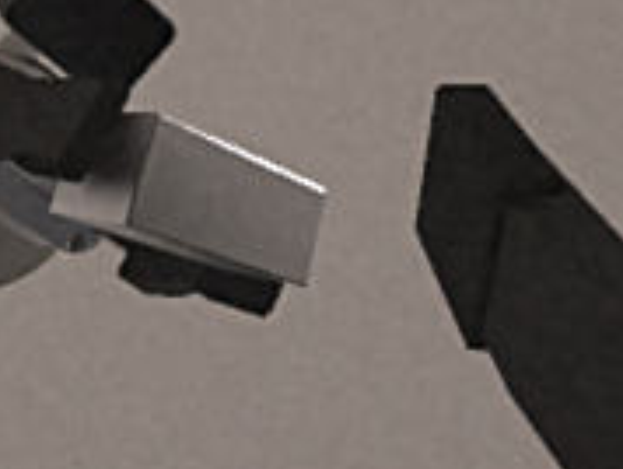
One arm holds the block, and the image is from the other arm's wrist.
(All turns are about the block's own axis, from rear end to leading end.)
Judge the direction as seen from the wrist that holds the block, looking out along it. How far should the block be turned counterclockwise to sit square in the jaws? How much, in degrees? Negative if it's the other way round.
+13

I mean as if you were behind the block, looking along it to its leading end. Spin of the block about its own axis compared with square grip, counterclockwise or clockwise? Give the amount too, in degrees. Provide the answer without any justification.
13 deg clockwise
